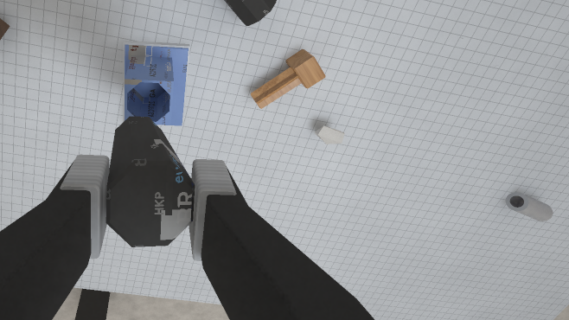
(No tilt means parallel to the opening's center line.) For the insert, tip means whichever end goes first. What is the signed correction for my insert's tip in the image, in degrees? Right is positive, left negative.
4.2°
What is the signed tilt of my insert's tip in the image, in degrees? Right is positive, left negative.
-4.2°
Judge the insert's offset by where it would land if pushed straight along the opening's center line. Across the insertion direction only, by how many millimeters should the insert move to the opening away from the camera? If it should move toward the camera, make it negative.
-9.6 mm
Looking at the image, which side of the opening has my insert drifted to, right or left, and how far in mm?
Left, 3.4 mm
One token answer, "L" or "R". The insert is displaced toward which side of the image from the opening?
L
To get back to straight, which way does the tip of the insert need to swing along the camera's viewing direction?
Toward the camera
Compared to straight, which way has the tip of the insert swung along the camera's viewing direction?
Away from the camera
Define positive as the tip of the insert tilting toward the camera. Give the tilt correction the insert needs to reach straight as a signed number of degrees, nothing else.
19.9
